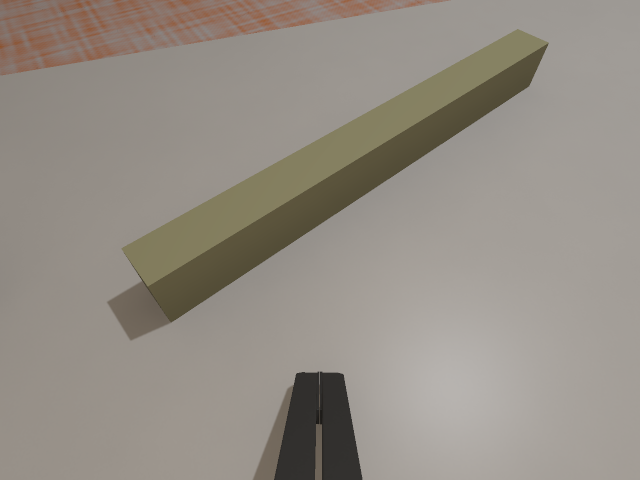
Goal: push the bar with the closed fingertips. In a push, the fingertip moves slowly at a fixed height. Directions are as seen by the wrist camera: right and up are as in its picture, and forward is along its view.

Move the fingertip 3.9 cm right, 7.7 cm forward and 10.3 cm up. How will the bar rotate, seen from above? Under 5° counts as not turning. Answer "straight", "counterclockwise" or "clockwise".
straight
